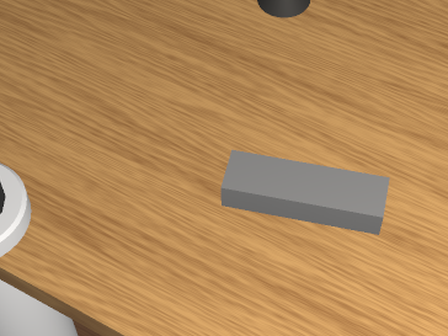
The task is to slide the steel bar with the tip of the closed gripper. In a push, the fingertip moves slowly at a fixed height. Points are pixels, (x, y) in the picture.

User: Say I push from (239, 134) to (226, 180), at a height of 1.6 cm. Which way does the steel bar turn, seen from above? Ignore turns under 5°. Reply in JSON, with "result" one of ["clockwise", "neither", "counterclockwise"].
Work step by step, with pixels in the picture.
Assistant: In the picture, it goes mostly down.
The center of mass is at (304, 191).
The push's line passes left of the center of mass.
Pushing down, left of the center of mass, turns it counterclockwise.
Answer: {"result": "counterclockwise"}
